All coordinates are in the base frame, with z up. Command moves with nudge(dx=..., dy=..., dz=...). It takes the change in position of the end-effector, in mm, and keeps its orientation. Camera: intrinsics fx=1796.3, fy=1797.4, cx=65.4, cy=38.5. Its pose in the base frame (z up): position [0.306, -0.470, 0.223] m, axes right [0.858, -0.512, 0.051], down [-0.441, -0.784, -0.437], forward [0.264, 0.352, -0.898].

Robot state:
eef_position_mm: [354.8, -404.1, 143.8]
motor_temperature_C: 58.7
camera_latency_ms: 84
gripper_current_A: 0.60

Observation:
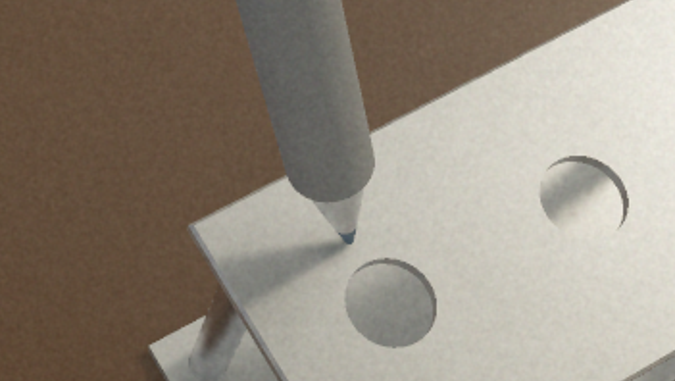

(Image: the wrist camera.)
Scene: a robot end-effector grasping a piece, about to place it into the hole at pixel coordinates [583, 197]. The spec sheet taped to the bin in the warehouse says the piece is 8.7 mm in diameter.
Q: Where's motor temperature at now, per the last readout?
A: 58.7 C
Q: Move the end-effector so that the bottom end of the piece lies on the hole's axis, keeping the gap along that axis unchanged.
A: nudge(dx=24.8, dy=-8.4, dz=0.0)
